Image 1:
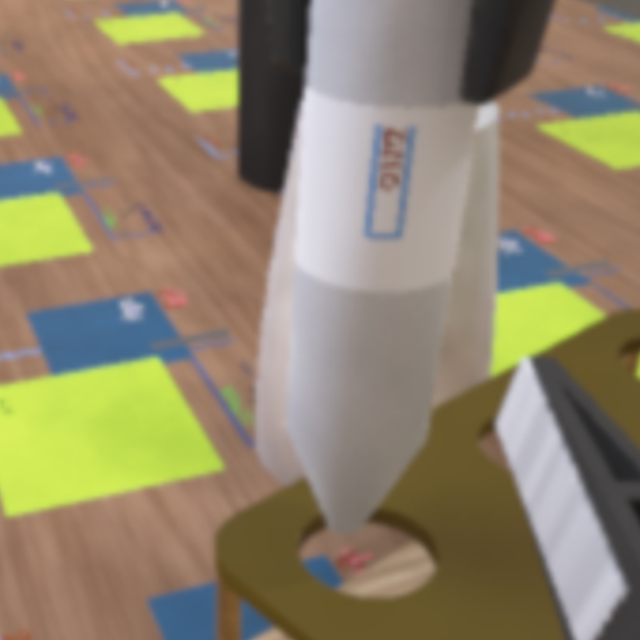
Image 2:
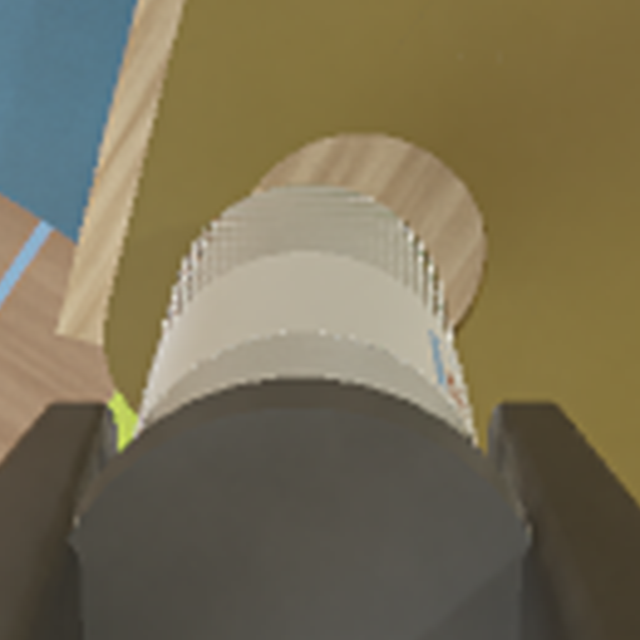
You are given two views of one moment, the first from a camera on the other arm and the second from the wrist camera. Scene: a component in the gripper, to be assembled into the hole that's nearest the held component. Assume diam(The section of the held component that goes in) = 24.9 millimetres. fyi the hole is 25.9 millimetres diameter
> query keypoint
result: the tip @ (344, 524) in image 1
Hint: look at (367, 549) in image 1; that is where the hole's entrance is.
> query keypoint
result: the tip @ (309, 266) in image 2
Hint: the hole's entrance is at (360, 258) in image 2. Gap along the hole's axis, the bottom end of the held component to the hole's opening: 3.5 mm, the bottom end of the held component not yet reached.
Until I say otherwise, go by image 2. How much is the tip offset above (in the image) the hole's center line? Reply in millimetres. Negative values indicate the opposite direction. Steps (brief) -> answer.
Tip at (309, 266), hole at (360, 258)
Gap along the axis ≈ 3.5 mm
Pushed straight in, it lands at (309, 258)
Its miss has a component of 0.2 px toward the bottom of the picture
Scale that way ≈ 9.48 px/mm
Offset = 0.2 / 9.48 = 0.0 mm
Final answer: 0.0
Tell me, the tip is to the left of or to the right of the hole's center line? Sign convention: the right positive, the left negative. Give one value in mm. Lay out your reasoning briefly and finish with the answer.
Tip at (309, 266), hole at (360, 258)
Gap along the axis ≈ 3.5 mm
Pushed straight in, it lands at (309, 258)
Its miss has a component of 51.0 px to the left
Scale that way ≈ 9.8 px/mm
Offset = 51.0 / 9.8 = 5.2 mm
Final answer: -5.2
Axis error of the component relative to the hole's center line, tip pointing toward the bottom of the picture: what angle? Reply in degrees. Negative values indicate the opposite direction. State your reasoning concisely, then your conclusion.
Tip at (309, 266)
50 mm back along its center line: (306, 395)
If it were straight, that would be at (308, 419)
The difference has a component of 23.8 px toward the top of the picture
At about 11.85 px/mm, that's 23.8 / 11.85 = 2.0 mm
Its back end leans asin(2.0 / 50) = 2° that way, so its tip points toward the bottom of the picture
Final answer: 2
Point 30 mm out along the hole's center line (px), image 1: (382, 416)
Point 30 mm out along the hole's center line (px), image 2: (367, 338)
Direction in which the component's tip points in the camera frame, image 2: [0.00, -0.32, 0.95]
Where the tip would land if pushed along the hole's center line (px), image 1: (343, 538)
